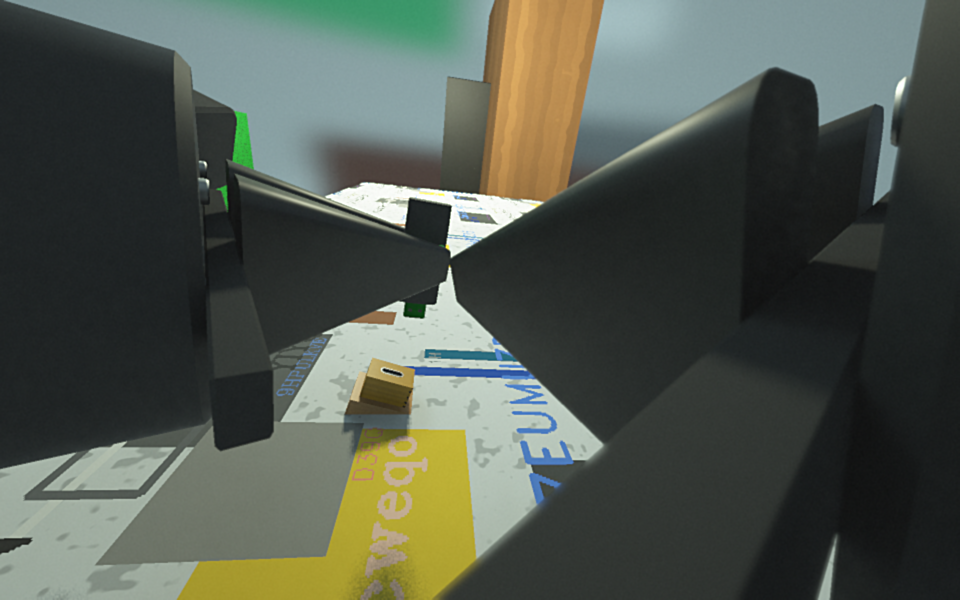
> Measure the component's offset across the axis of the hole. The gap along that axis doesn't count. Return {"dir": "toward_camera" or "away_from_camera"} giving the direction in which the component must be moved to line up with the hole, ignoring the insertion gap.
{"dir": "away_from_camera"}
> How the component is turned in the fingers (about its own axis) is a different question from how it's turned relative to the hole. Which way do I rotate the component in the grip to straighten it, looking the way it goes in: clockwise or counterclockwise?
counterclockwise
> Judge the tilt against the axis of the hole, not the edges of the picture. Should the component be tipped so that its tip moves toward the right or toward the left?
Its tip should move toward the left.
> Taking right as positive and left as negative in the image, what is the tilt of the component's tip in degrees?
12°
